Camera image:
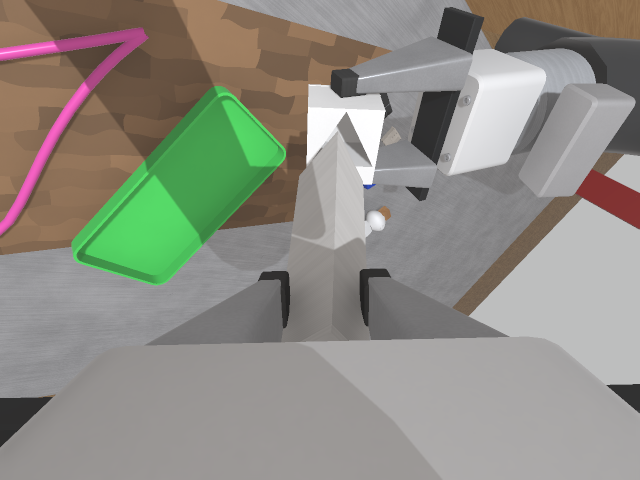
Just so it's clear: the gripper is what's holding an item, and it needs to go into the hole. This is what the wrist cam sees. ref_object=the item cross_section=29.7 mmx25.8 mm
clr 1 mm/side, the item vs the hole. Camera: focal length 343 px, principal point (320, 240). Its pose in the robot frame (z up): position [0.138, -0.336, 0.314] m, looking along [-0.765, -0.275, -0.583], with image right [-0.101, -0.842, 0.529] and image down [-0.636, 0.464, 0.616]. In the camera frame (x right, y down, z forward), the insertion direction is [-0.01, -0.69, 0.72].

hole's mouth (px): (342, 149)
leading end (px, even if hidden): (333, 162)
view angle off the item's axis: 39°
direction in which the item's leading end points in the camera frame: [0.05, -0.78, 0.62]
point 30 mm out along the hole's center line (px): (346, 183)
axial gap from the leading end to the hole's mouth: 20.9 mm
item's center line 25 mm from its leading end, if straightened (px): (335, 195)
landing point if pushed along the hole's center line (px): (331, 140)
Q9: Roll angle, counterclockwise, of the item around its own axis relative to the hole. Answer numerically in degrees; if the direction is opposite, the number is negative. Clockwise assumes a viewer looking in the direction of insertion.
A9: -2
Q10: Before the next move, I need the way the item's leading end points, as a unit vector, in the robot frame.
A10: [0.02, -0.58, -0.82]
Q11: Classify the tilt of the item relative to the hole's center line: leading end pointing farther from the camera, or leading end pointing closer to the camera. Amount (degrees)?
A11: 7° closer
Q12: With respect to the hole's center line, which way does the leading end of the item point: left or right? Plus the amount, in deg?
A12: 4° right
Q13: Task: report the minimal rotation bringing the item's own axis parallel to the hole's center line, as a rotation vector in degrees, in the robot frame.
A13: [4, 6, -4]
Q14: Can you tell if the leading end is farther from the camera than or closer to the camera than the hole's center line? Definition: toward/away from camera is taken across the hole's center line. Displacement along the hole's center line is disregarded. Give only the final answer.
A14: closer
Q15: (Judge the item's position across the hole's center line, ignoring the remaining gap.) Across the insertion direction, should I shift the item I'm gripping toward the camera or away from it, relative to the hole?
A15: I should shift it away from the camera.
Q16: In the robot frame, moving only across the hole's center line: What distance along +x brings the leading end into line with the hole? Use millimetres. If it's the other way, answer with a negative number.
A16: -5.5
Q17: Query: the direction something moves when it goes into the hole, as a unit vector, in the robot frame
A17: [-0.11, -0.51, -0.85]
